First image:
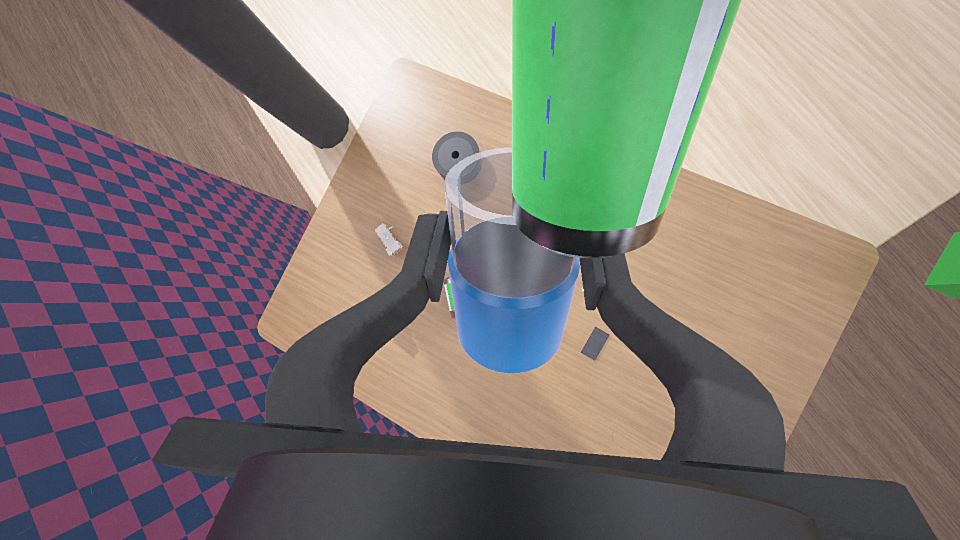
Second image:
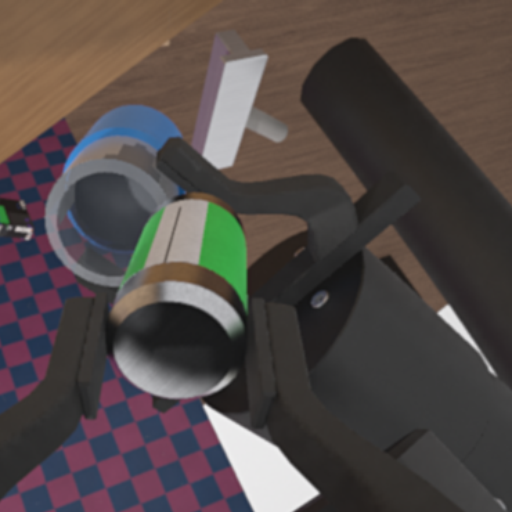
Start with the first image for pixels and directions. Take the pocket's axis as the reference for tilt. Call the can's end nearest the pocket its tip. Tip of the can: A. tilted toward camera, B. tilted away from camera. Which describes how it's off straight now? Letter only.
A
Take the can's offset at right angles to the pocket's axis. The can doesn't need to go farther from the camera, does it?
Yes, it does.
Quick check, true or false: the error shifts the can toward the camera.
True
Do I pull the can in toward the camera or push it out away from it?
Push it out away from the camera, 15.0 mm.
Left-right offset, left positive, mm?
-12.5 mm
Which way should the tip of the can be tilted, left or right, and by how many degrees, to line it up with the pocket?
Left, 2 degrees
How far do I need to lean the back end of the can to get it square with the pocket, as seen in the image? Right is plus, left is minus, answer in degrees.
2°
